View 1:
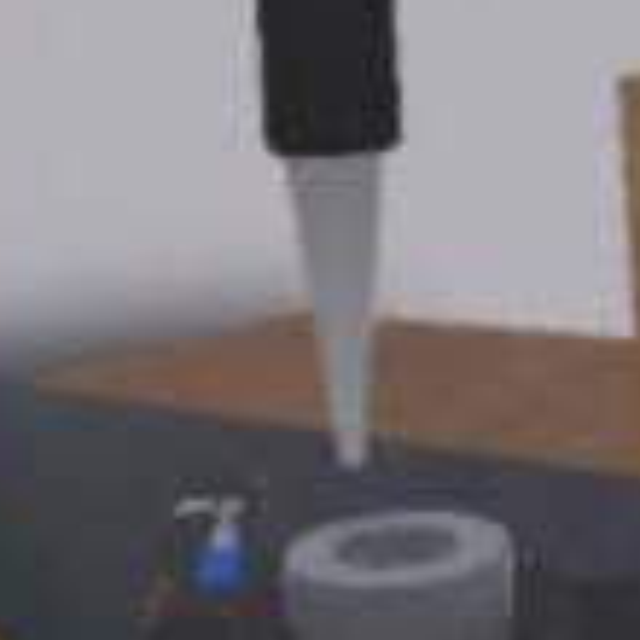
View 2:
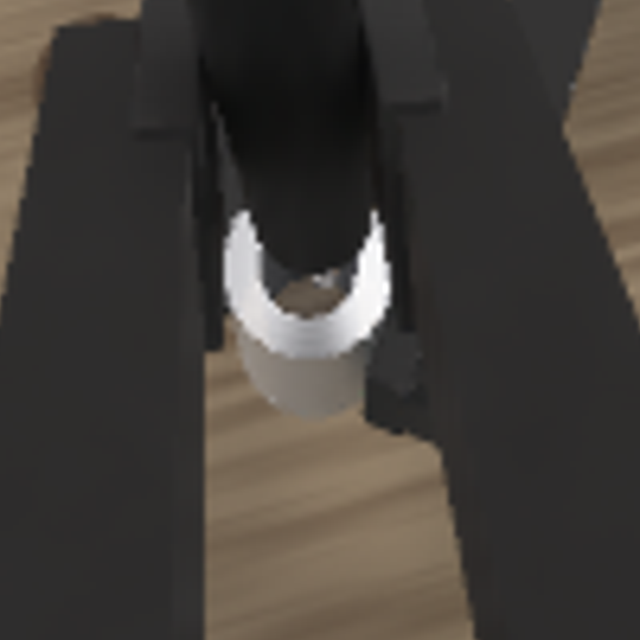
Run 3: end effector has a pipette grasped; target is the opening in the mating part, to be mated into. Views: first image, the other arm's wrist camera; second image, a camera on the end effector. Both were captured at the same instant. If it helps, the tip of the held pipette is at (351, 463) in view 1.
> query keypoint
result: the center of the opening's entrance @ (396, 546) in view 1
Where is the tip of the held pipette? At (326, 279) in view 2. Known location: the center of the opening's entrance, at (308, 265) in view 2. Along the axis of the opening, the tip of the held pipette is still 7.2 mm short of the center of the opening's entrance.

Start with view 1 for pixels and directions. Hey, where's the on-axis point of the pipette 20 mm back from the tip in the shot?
(339, 243)
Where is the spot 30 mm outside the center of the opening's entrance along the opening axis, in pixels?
(370, 213)
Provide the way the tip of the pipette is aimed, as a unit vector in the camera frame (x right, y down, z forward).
[0.06, 1.00, -0.02]
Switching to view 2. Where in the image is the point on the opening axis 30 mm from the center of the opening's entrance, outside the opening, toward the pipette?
(301, 185)
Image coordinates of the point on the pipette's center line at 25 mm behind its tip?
(315, 219)
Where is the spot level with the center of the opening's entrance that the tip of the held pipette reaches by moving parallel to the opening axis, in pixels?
(327, 296)
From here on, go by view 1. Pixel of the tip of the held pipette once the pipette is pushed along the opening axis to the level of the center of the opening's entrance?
(358, 541)
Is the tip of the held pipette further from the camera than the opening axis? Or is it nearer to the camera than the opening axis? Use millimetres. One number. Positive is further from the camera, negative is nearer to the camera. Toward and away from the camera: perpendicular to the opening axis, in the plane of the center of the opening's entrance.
2
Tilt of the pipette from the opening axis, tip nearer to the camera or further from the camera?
Nearer
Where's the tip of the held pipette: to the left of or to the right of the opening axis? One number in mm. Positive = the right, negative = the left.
-3
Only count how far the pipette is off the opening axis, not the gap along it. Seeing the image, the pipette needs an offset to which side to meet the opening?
The right
